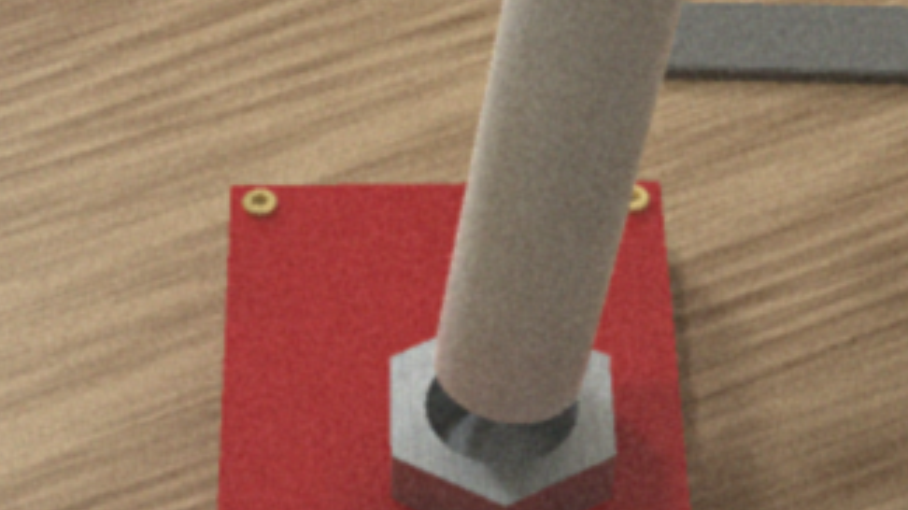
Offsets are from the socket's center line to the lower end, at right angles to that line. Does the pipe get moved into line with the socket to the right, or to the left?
left

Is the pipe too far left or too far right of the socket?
right

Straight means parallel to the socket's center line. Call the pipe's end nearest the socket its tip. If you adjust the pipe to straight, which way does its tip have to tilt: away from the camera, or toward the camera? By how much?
Away from the camera, 3.1 degrees

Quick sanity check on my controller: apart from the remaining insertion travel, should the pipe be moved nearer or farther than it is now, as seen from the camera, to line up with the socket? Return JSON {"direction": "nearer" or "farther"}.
{"direction": "nearer"}

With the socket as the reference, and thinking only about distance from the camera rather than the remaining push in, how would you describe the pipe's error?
Further from the camera than the target

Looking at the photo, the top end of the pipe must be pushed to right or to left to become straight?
left

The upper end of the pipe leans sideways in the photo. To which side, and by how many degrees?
Right, 6.8°

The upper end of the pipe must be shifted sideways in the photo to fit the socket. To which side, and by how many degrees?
Left, 6.8°
